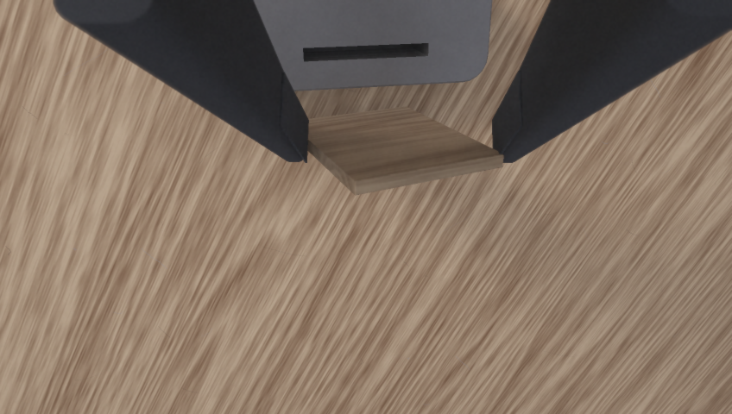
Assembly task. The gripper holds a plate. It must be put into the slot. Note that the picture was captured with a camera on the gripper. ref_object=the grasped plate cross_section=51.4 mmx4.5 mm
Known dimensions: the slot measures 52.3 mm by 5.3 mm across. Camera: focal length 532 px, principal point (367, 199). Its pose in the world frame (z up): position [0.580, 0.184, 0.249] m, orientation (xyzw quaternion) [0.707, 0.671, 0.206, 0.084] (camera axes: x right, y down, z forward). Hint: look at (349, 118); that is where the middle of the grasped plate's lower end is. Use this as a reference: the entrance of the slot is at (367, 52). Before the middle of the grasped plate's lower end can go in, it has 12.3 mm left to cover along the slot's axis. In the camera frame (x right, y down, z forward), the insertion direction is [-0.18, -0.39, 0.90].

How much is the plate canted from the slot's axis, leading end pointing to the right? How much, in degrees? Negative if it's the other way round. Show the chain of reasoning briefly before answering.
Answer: Leading end at (349, 118)
50 mm back along its center line: (407, 156)
If it were straight, that would be at (372, 159)
The difference has a component of 36.0 px to the right
At about 3.02 px/mm, that's 36.0 / 3.02 = 11.9 mm
Its back end leans asin(11.9 / 50) = 14° that way, so its leading end points to the left
Answer: -14
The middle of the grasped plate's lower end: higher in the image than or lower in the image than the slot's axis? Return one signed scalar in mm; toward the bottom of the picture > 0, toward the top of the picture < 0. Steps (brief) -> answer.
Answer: Leading end at (349, 118), slot at (367, 52)
Gap along the axis ≈ 12.3 mm
Pushed straight in, it lands at (345, 111)
Its miss has a component of 58.4 px toward the bottom of the picture
Scale that way ≈ 2.4 px/mm
Offset = 58.4 / 2.4 = 24.3 mm
Answer: 24.3
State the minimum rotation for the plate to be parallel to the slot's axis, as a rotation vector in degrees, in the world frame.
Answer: [14, -1, 0]
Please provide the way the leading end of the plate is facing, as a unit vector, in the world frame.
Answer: [-0.01, -0.24, -0.97]
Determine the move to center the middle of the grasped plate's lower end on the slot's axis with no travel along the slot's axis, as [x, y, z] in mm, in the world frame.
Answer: [-24.2, 9.8, 0.0]
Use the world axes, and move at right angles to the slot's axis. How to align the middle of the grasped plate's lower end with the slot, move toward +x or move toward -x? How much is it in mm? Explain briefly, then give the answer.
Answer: Move to the right ≈ 9.4 mm, along [0.01, 1.00, 0.00]
Move toward the bottom of the picture ≈ -24.4 mm, along [1.00, -0.01, 0.00]
x: 9.4 × 0.01 + -24.4 × 1.0 = -24.3 mm
Answer: -x, 24.3 mm
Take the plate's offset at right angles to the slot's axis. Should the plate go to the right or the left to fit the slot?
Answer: It should go to the right.
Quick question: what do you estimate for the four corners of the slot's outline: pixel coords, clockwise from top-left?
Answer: (302, 48), (428, 43), (428, 56), (303, 61)
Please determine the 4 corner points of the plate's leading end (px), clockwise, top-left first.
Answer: (287, 121), (405, 106), (405, 116), (288, 132)
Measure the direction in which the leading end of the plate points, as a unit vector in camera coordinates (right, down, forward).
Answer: [-0.41, -0.37, 0.83]
